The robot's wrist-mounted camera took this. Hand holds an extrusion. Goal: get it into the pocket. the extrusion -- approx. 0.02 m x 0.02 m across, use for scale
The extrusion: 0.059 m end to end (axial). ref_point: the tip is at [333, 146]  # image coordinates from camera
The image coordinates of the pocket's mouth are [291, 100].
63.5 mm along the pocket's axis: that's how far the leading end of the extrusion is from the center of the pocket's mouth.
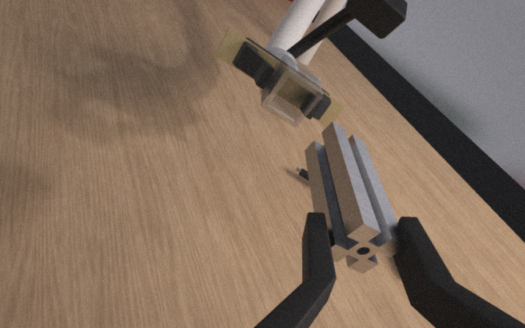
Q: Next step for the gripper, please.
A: Shift the extrusion 17.8 mm to the left and 4.4 mm further from the camera. Then slide it straight in.

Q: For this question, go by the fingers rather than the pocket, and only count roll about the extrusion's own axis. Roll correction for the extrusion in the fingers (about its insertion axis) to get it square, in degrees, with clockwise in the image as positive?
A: -31°

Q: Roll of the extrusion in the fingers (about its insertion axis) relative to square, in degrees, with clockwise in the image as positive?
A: 31°

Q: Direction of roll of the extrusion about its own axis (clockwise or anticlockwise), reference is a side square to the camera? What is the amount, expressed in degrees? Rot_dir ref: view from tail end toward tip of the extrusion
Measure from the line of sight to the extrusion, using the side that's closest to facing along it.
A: 35° anticlockwise
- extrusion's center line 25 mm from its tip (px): [343, 181]
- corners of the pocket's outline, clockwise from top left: [288, 79], [314, 96], [294, 120], [268, 104]
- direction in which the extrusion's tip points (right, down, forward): [0.01, -0.64, 0.77]
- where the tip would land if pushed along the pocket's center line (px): [317, 88]
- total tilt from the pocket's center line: 0°
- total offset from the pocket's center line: 18.4 mm
